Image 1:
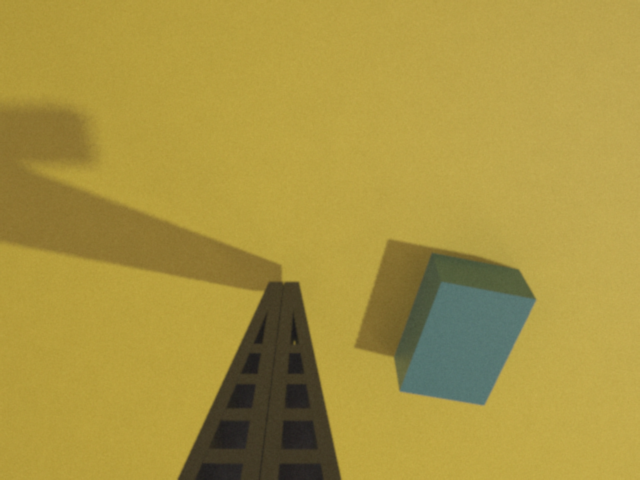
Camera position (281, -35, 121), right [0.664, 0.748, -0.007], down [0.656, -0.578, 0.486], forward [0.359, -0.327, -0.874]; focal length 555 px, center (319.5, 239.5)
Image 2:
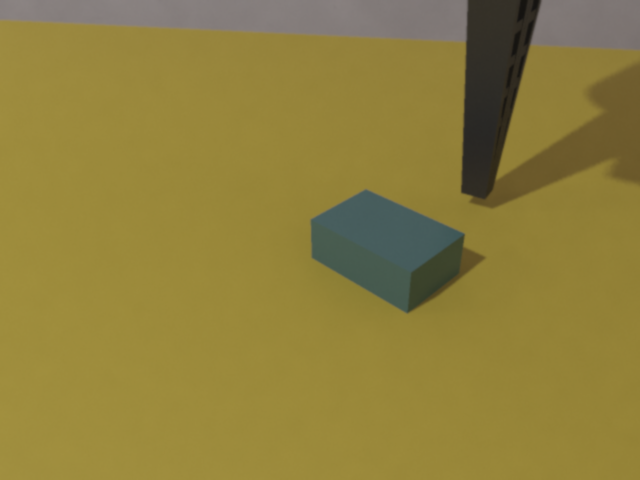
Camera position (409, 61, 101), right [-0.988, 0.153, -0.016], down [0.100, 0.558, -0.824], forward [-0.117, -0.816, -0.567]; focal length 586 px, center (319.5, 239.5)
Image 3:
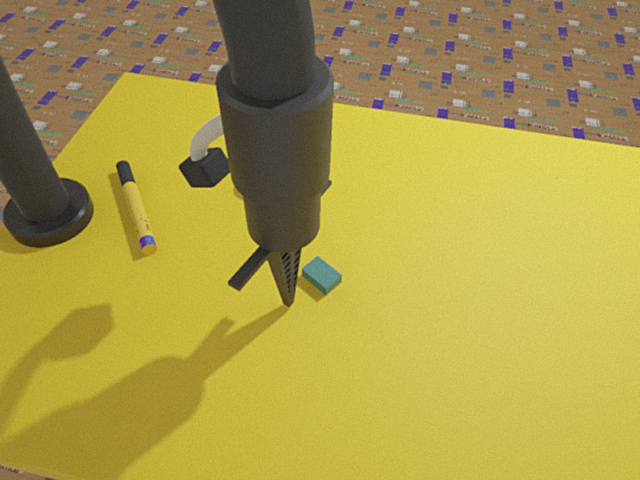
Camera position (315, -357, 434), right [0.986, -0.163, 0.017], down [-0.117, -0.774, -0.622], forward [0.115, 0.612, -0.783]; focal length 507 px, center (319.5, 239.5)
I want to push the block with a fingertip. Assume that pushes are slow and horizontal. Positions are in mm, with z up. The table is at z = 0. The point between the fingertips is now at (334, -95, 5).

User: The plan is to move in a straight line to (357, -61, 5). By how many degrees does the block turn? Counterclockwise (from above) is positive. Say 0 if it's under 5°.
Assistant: -25

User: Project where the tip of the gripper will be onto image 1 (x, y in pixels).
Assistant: (447, 278)

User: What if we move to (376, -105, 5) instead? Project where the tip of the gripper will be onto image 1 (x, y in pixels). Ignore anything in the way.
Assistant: (357, 405)
